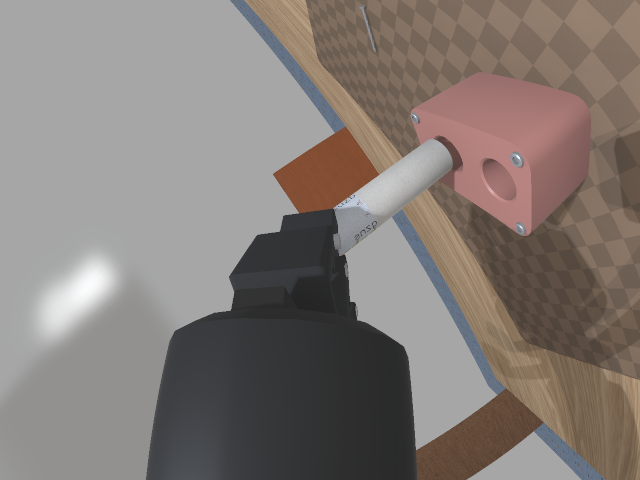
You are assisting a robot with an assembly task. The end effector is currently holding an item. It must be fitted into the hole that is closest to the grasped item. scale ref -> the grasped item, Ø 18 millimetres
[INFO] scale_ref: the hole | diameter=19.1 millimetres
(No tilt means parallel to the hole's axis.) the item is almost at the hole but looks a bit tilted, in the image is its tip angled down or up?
its tip is angled up.

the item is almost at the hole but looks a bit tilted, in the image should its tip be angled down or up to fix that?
its tip should be angled down.

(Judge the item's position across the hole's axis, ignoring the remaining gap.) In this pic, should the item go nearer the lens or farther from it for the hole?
Nearer

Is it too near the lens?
No

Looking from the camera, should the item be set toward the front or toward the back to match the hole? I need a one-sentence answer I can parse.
It should be set toward the front.

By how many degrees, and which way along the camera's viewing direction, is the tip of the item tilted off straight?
7.9° away from the camera

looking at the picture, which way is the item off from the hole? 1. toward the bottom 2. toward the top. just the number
2

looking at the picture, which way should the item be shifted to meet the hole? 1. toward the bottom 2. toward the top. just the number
1

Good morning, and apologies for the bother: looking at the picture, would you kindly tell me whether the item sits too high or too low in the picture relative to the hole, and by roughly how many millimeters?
Too high, by 2.3 mm
